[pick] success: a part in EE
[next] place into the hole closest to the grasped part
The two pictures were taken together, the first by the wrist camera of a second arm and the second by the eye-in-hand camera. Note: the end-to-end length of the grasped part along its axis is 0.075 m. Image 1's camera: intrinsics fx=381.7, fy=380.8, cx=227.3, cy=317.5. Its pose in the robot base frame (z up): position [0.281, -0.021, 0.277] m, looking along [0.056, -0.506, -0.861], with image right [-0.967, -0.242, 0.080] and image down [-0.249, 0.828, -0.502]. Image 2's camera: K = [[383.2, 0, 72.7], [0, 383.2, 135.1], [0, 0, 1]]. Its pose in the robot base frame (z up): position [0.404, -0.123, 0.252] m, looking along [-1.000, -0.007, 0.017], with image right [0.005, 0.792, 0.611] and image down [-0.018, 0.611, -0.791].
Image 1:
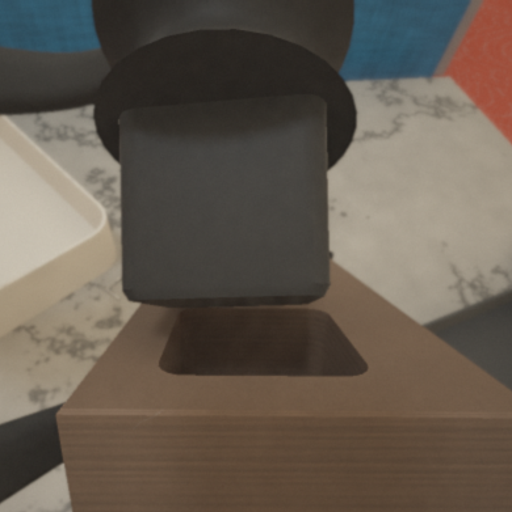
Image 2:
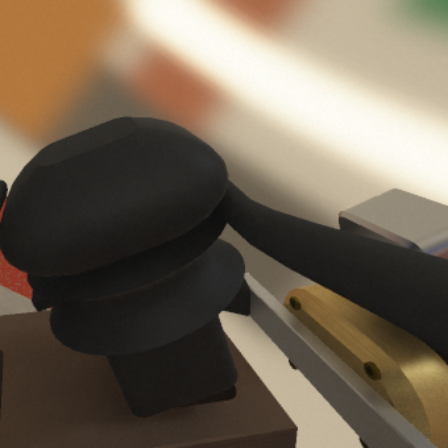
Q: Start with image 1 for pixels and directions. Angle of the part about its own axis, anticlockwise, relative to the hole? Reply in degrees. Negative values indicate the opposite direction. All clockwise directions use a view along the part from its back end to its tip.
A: -6
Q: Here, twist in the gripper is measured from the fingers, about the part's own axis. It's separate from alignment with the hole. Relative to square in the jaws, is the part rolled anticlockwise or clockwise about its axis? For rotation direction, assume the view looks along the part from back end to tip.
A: Anticlockwise
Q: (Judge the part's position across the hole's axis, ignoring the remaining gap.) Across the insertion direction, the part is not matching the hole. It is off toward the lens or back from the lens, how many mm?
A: Back from the lens, 1 mm.
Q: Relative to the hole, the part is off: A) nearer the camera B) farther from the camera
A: B
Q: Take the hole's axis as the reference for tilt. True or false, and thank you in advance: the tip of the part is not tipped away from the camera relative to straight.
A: True
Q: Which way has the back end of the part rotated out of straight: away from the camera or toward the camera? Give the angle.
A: Away from the camera, 20°
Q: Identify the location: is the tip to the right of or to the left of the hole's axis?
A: Left
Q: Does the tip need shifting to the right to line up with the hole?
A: Yes
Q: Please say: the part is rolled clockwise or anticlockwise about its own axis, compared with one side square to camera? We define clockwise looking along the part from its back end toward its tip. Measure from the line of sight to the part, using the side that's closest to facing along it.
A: Clockwise
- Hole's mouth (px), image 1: x=257, y=334
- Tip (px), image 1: x=231, y=303
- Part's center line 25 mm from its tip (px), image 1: x=229, y=166
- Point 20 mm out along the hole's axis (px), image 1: x=261, y=223
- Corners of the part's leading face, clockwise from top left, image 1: x=120, y=300, x=328, y=294, x=307, y=304, x=172, y=308
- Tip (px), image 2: x=171, y=358
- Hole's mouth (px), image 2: x=167, y=362
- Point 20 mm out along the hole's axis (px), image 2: x=169, y=306
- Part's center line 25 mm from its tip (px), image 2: x=146, y=293
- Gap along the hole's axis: 6 mm
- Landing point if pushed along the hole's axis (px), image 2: x=170, y=374
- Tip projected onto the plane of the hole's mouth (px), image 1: x=231, y=332
